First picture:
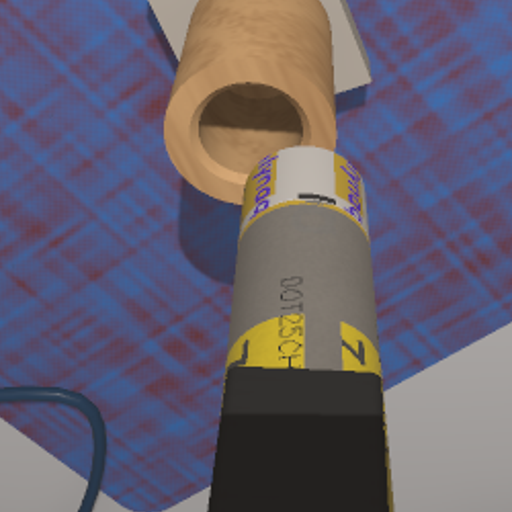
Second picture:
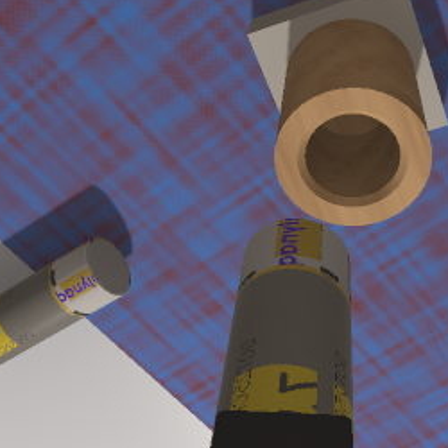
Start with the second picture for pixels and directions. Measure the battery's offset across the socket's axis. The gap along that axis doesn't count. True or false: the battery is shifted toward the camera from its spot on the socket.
False
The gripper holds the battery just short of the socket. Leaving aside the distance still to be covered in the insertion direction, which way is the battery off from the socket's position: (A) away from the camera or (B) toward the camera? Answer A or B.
A
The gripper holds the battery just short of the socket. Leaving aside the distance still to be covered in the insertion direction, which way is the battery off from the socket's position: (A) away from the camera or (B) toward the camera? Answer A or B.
A
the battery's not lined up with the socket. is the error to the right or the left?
to the left
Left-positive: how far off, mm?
11 mm
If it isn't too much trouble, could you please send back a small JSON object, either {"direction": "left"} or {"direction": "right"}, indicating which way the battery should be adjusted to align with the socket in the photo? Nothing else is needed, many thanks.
{"direction": "right"}
